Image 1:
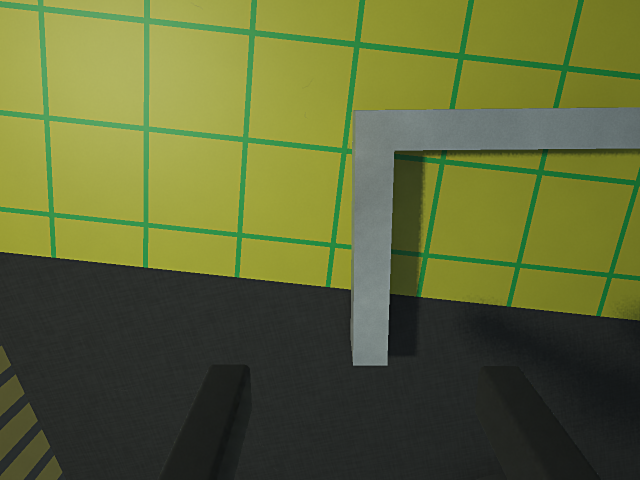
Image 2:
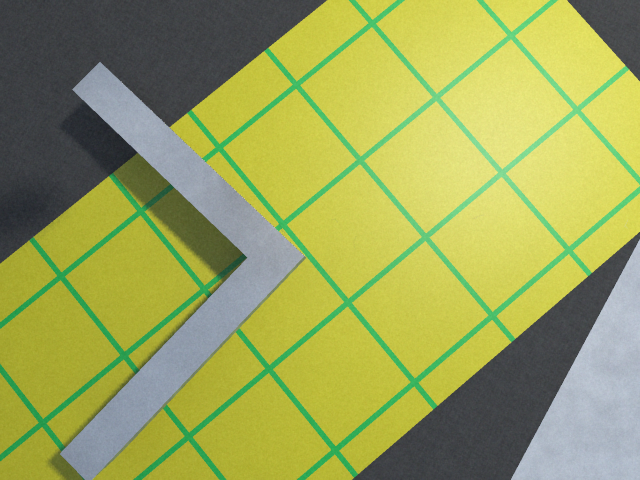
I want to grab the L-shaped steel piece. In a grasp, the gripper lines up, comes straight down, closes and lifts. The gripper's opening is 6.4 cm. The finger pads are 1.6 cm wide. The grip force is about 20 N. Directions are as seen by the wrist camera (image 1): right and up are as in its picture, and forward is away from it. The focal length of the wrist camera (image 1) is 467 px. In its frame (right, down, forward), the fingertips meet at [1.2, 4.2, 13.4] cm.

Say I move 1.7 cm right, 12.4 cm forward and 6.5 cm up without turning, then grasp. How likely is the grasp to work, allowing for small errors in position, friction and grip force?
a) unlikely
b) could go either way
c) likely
a
